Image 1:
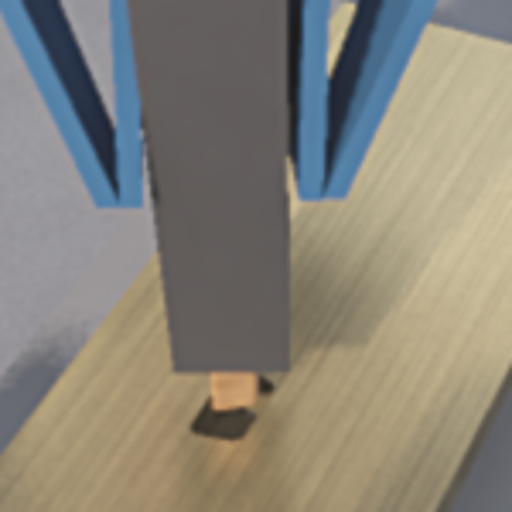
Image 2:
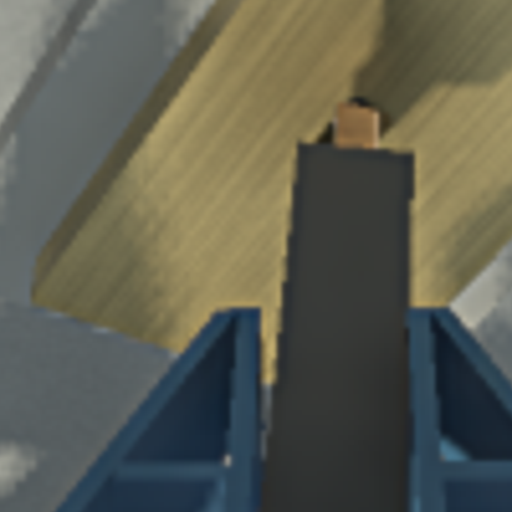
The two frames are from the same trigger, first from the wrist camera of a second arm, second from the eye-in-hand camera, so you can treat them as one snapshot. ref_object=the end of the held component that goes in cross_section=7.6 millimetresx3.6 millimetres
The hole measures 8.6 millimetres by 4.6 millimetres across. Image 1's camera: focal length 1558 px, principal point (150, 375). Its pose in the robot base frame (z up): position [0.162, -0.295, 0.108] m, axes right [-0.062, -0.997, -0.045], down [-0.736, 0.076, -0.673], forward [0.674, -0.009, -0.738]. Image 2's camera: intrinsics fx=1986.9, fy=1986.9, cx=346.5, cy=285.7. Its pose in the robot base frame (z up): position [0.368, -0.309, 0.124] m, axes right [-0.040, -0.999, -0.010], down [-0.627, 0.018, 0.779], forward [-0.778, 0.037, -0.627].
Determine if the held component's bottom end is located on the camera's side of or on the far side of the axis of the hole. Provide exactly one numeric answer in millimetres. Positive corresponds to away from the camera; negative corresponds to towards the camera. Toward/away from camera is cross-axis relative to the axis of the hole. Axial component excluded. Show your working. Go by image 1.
Image 1: tip at (236, 376), hole at (234, 404)
Image 2: tip at (354, 134), hole at (351, 135)
Let g be the gap along the axis, d the offset away from image 1's camera, and s the offset to the right in image 1
s ≈ 0.2 mm
In image 1 it looks 2.3 mm out along the axis: 0.66 g + 0.75 d = 2.3
In image 2 it looks 0.0 mm out along the axis: 0.73 g - 0.68 d + 0.03 s = 0.0
Solving: g = 1.6 mm, d = 1.7 mm
So: 1.7

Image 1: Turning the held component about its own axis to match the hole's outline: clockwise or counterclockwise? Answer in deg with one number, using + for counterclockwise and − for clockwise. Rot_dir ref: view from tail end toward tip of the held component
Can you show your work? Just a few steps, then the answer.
Across its tip, its midline runs from (214, 377) to (258, 376)
Matched to the hole, that would run from (216, 370) to (256, 383)
So it's rolled about 25° counterclockwise
So: -25

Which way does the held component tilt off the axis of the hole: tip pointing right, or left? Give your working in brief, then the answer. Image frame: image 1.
Tip at (236, 376)
30 mm back along its center line: (217, 85)
If it were straight, that would be at (234, 83)
The difference has a component of 17.4 px left
At about 14.55 px/mm, that's 17.4 / 14.55 = 1.2 mm
Its tail end leans asin(1.2 / 30) = 2° that way, so its tip points right
So: Right
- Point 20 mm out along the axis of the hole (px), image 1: (232, 225)
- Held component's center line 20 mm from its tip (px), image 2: (341, 328)
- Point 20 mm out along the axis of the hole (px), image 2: (348, 326)
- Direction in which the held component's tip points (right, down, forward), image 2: [0.05, -0.78, 0.63]
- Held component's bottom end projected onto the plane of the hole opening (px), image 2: (354, 121)
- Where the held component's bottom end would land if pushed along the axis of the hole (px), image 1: (236, 389)

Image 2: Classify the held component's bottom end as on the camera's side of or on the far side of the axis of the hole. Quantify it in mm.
1.7 mm to the camera's side

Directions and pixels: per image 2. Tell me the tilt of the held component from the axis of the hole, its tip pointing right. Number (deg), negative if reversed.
2

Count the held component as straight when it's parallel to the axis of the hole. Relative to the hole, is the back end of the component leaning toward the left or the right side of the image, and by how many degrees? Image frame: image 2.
Toward the left side, 2 degrees
